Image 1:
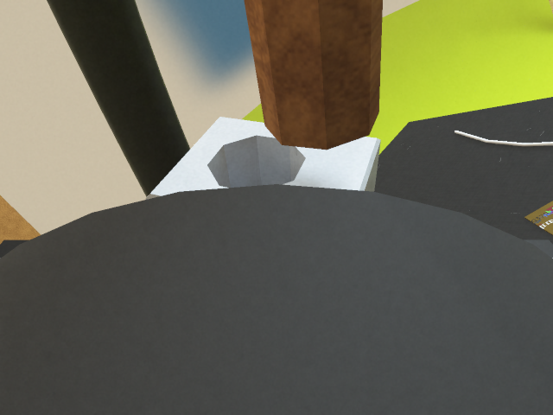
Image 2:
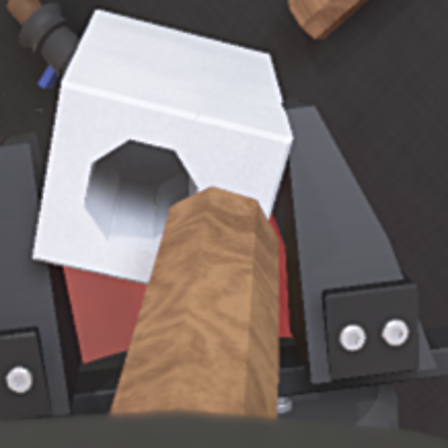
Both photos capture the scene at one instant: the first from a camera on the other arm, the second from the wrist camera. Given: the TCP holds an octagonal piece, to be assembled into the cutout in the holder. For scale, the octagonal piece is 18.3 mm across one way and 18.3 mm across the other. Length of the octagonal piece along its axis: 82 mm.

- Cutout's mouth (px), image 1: [256, 161]
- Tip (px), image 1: [321, 119]
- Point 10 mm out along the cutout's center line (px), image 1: [251, 117]
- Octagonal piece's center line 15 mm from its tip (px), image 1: [315, 29]
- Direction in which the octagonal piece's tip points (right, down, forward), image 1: [0.13, 0.76, 0.64]
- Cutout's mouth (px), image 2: [140, 197]
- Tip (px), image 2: [217, 244]
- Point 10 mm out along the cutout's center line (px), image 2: [137, 218]
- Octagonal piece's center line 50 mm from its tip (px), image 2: [195, 394]
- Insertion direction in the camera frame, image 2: [0.01, -0.55, 0.83]
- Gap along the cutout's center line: 11.9 mm
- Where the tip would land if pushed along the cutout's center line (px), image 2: [216, 218]
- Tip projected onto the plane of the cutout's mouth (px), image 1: [320, 174]
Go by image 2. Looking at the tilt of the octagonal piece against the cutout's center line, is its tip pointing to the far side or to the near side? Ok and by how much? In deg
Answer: Far side, 1 deg
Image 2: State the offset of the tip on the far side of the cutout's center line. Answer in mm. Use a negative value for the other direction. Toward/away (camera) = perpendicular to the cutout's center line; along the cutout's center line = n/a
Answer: 3.2
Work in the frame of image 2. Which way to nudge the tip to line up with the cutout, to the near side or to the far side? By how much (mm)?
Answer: Near side, 3.2 mm
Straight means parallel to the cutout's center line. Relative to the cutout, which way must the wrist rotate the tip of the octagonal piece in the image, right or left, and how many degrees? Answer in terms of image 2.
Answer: Left, 4 degrees
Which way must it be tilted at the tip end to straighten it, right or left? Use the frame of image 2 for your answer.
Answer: left
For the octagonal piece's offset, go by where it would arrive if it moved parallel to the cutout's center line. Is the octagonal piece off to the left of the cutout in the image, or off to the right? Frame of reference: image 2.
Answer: It's off to the right.
